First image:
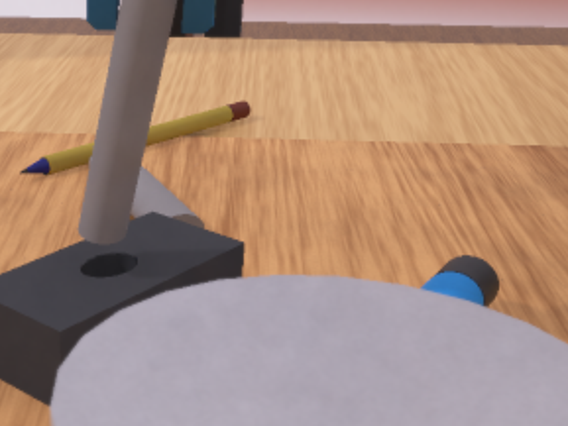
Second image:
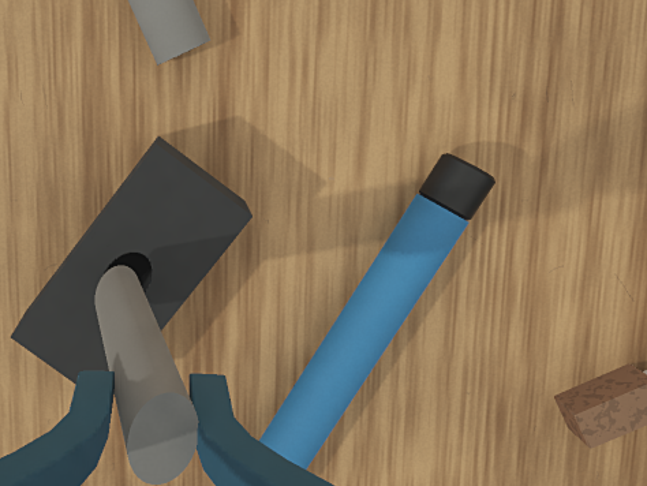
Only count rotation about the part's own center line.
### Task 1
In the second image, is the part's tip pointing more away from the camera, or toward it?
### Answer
Away

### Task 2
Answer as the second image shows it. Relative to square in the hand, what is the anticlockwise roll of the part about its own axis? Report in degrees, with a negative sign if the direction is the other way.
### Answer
-10

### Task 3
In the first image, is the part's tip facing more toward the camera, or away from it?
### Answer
Away
